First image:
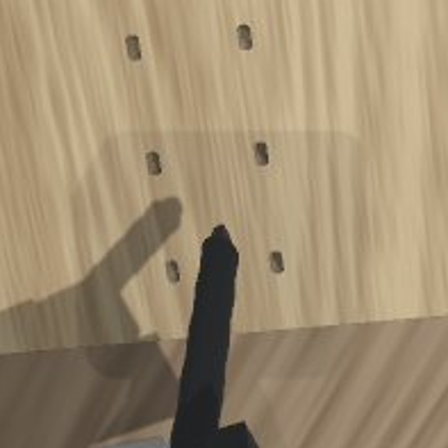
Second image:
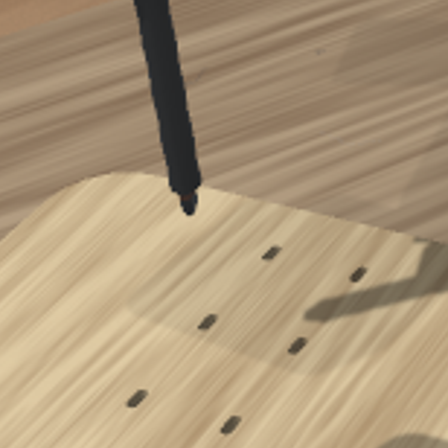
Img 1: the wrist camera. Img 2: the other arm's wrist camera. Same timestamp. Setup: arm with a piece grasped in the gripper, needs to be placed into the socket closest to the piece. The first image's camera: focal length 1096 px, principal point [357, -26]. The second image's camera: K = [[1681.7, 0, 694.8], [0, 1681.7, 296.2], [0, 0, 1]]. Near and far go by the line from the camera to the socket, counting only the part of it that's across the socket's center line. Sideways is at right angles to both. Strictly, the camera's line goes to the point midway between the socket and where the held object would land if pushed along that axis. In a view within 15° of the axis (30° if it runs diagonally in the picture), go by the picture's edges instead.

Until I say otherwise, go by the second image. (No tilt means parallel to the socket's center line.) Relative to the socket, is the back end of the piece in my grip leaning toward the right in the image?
Yes
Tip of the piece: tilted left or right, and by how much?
Left by 3°
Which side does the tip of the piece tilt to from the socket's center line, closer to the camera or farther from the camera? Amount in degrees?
Closer, 5 degrees
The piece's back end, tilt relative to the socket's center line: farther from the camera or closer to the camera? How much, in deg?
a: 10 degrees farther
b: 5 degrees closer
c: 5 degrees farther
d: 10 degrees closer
c
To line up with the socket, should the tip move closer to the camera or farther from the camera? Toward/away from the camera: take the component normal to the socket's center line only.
Farther
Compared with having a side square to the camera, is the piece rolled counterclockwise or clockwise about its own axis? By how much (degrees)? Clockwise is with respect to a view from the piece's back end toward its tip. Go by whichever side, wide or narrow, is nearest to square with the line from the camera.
Can't tell exactly from this view: somewhere between 53 degrees clockwise and 7 degrees clockwise. A closer look or another angle would help.
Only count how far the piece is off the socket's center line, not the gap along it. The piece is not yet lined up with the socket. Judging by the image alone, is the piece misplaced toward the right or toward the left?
Toward the right
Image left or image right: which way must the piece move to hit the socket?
Image left
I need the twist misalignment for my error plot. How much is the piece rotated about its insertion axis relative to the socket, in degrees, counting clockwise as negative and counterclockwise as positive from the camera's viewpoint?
17°
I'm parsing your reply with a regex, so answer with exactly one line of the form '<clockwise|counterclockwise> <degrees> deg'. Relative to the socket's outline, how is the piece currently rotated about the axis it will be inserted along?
counterclockwise 17 deg
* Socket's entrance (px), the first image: [261, 153]
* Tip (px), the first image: [223, 231]
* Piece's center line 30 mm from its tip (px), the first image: [198, 414]
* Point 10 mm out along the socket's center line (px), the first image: [255, 187]
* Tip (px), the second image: [191, 212]
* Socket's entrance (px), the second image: [207, 322]
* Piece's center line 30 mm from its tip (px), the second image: [154, 16]
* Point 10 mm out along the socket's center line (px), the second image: [194, 270]
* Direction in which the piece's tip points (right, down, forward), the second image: [-0.01, 0.83, 0.56]
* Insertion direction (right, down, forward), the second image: [0.01, 0.77, 0.64]
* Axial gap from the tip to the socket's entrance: 21.9 mm
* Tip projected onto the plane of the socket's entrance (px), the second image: [220, 329]
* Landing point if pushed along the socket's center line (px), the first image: [241, 150]
